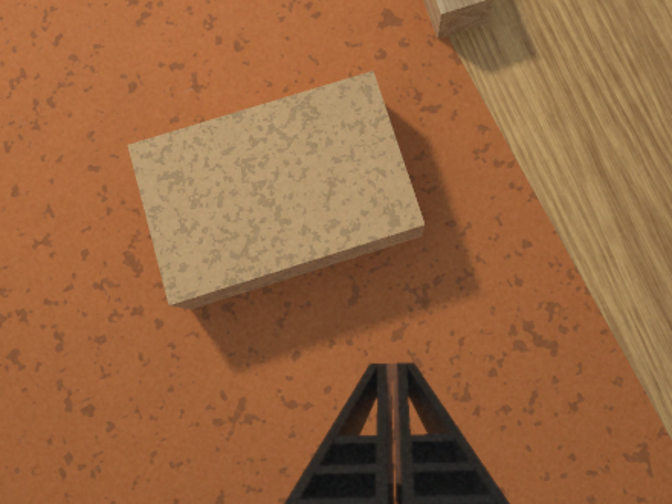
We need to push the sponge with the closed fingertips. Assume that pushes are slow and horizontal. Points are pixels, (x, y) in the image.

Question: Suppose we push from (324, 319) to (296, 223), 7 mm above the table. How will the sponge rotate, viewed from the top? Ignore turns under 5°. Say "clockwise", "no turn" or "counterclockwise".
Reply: no turn
